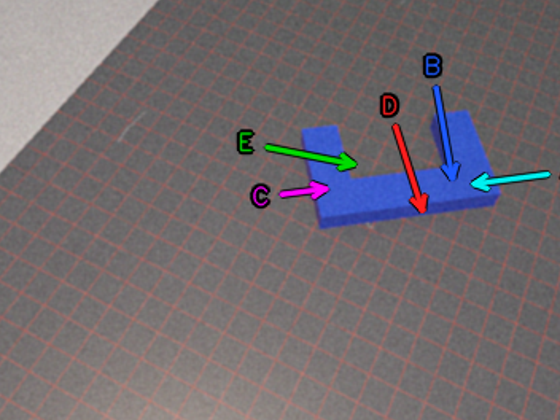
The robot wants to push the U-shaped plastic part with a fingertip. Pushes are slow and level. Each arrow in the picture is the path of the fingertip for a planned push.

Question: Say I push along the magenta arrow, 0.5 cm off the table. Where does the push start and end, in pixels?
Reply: From [281, 194] to [325, 188]

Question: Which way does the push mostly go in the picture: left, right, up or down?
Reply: right

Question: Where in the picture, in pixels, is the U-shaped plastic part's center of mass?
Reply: [399, 176]

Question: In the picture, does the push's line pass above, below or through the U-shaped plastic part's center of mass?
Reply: Through it

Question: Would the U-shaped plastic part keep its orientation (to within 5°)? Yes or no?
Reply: Yes
